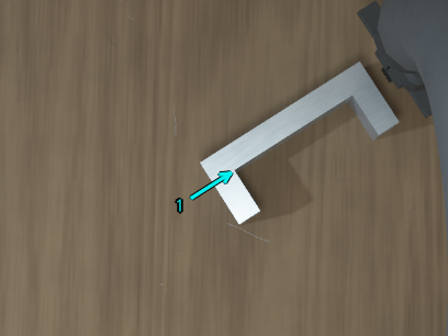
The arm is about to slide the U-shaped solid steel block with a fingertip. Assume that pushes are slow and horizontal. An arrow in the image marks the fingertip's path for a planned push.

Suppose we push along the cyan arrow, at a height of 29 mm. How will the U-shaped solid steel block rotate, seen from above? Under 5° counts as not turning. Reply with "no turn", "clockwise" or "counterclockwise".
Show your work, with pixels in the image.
The push goes from (192, 197) to (230, 173).
In the image, it goes mostly right.
The center of mass is at (292, 135).
The push's line passes through the center of mass.
Pushing right, through the center of mass, slides it with almost no turn.
Answer: no turn
